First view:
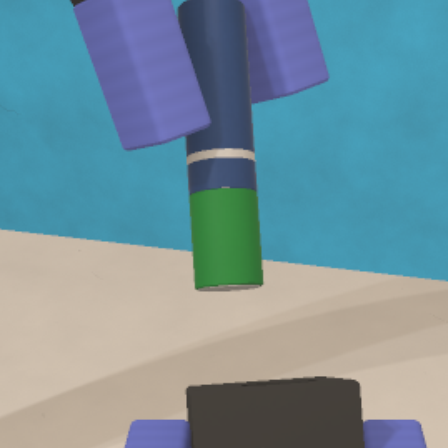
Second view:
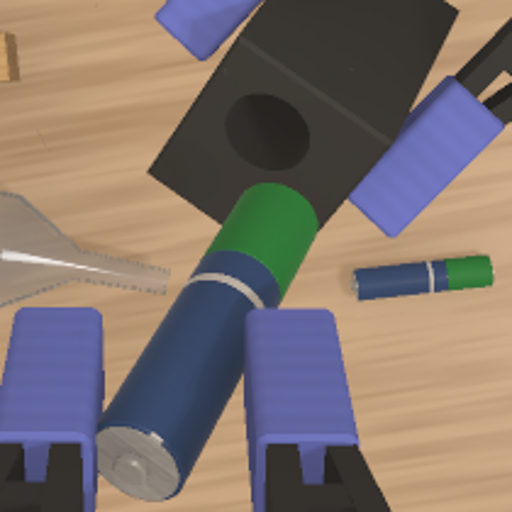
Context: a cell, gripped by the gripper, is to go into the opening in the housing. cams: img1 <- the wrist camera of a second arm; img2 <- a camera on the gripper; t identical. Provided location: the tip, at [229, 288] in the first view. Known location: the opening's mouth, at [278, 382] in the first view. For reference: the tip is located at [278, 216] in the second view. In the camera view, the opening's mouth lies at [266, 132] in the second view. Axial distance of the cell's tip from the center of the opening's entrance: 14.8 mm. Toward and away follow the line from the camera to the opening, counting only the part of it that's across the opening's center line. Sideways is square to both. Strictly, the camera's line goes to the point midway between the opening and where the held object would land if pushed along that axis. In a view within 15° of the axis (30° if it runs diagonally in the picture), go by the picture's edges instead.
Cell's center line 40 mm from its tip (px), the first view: [212, 32]
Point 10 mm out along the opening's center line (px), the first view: [274, 318]
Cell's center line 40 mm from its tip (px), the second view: [150, 436]
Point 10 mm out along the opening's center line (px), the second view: [241, 172]
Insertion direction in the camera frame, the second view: [0.41, -0.51, 0.76]
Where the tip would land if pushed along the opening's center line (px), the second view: [314, 154]
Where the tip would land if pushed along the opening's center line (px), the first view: [235, 386]
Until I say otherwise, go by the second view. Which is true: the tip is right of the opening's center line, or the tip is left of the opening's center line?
Right
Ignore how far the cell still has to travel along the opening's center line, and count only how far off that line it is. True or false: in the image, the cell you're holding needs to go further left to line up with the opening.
True
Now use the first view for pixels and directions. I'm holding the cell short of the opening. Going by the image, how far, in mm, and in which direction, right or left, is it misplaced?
6.6 mm, left
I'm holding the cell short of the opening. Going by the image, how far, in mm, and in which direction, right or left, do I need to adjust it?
6.6 mm, right
